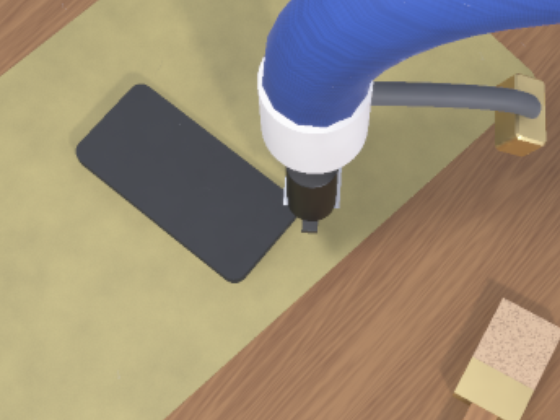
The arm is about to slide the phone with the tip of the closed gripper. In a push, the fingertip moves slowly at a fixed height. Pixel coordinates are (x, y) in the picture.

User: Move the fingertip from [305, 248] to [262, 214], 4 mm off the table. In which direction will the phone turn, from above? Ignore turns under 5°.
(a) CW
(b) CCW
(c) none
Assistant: c
